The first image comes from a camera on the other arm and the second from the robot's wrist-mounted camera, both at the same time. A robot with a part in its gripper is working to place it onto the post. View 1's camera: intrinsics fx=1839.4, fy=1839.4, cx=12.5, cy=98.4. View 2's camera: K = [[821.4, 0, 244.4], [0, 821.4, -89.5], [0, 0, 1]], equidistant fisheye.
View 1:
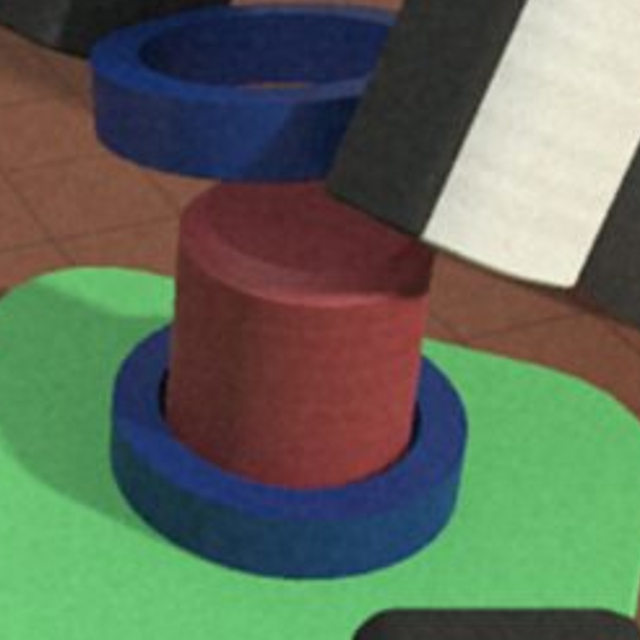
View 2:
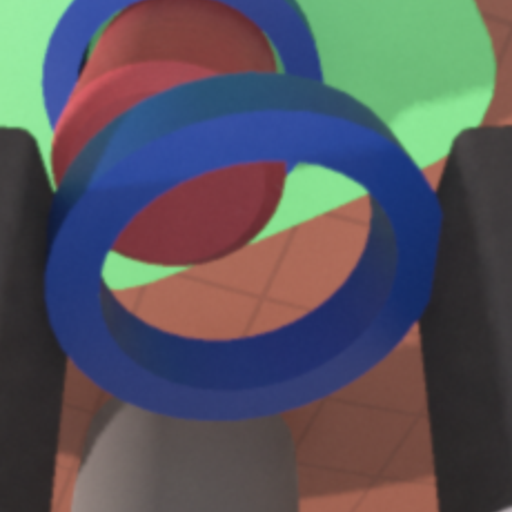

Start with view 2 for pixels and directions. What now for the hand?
Tilt the part's back end 11.5° left and 2.1° to the near side, pivoting on its leading end. Move the part 6.6 mm left and 1.8 mm to the near side. Then push it straight on.
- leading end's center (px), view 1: (277, 122)
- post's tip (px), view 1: (307, 214)
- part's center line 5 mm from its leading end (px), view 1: (275, 66)
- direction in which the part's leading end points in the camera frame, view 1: [0.07, 0.95, 0.29]
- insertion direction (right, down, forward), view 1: [-0.01, 0.89, 0.46]
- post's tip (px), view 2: (165, 181)
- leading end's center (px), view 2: (236, 238)
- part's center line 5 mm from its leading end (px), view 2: (248, 275)
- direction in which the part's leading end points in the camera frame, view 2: [-0.19, -0.24, 0.95]
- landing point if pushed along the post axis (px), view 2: (237, 206)
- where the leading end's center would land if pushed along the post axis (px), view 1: (272, 176)
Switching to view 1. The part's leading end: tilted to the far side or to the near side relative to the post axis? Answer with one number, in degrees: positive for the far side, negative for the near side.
-9.7
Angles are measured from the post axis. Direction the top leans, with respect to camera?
Away from the camera.
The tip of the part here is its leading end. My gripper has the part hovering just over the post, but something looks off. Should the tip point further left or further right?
Further left.
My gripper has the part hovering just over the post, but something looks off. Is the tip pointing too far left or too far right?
Too far right.
